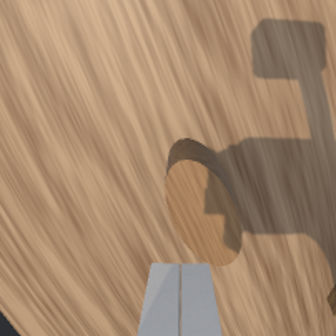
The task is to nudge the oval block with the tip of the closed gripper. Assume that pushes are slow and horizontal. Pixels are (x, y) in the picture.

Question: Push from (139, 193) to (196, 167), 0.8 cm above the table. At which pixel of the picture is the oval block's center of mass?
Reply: (203, 202)

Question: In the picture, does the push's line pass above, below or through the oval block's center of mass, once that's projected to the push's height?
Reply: Above it

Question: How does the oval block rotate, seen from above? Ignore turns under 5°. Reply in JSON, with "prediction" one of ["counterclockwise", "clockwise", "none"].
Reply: {"prediction": "clockwise"}
